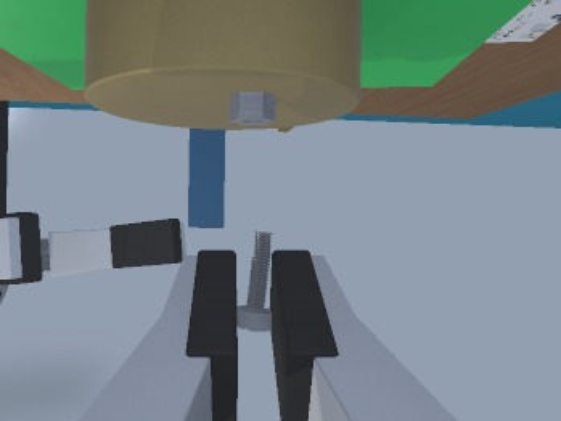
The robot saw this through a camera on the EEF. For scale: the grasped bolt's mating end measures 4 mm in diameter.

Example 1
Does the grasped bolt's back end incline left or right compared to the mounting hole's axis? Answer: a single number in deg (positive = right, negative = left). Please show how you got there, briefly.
Leading end at (264, 231)
10 mm back along its center line: (258, 281)
If it were straight, that would be at (263, 281)
The difference has a component of 5.1 px left
At about 4.97 px/mm, that's 5.1 / 4.97 = 1.0 mm
Its back end leans asin(1.0 / 10) = 6° that way, so its leading end points right
Answer: -6
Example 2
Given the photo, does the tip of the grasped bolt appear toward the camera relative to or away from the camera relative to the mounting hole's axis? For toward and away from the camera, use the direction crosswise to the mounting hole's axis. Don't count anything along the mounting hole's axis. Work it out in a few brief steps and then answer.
Leading end at (264, 231), mounting hole at (252, 121)
Gap along the axis ≈ 25.8 mm
Pushed straight in, it lands at (266, 104)
Its miss has a component of 16.8 px toward the camera
Scale that way ≈ 0.91 px/mm
Offset = 16.8 / 0.91 = 18.5 mm
Answer: Toward
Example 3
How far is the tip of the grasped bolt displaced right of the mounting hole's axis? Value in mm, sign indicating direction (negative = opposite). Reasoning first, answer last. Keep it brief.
Leading end at (264, 231), mounting hole at (252, 121)
Gap along the axis ≈ 25.8 mm
Pushed straight in, it lands at (266, 104)
Its miss has a component of 13.7 px right
Scale that way ≈ 4.51 px/mm
Offset = 13.7 / 4.51 = 3.0 mm
Answer: 3.0
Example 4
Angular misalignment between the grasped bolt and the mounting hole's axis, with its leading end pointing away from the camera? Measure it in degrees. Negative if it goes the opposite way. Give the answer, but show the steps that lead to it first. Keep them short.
If it were straight, the grasped bolt would be seen about 92° from end-on
It's seen about 91° from end-on
Its back end leans 92 - 91 = 1° toward the camera, so its leading end points away from the camera
Answer: 1
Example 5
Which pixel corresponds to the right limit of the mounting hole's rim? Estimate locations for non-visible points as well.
(261, 121)
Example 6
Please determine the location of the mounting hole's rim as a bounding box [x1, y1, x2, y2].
[242, 119, 261, 123]
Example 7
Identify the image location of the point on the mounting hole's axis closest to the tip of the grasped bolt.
(250, 228)
